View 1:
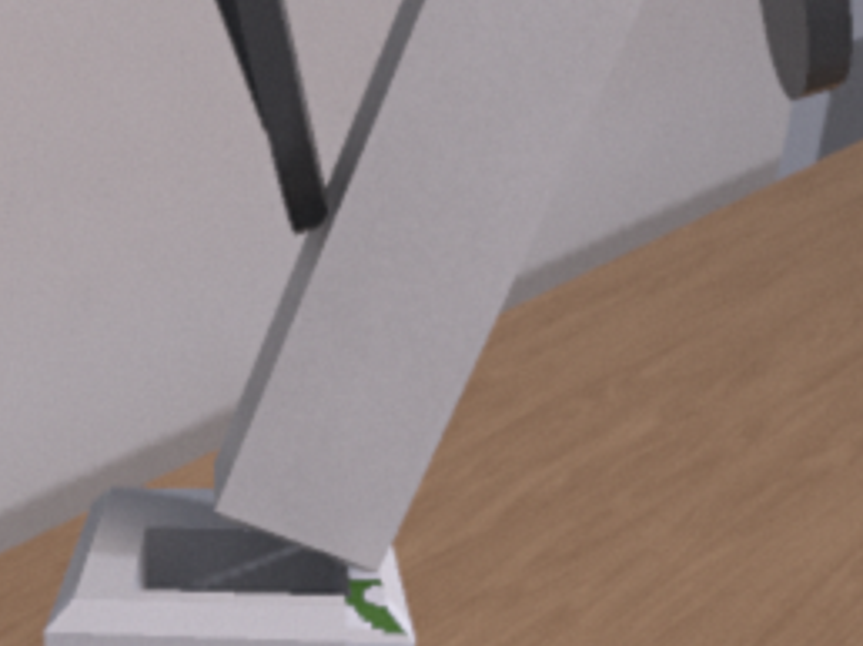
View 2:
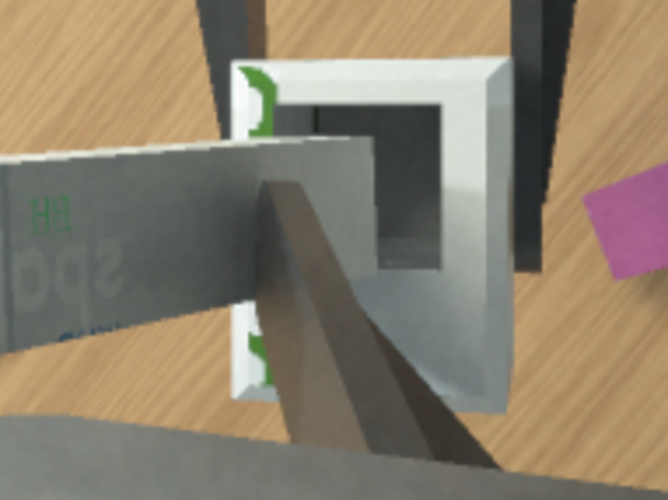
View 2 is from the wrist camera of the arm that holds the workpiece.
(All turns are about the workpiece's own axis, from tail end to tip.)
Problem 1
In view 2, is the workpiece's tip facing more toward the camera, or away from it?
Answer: away

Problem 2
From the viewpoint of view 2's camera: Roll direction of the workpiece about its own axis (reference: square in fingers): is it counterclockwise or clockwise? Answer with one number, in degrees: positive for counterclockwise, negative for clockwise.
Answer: 5
